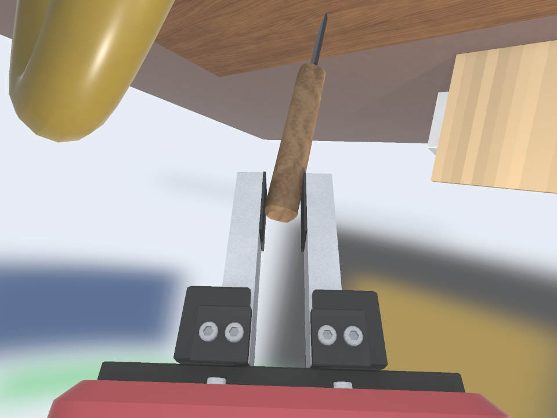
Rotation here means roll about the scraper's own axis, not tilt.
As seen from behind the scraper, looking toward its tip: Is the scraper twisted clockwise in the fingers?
Yes
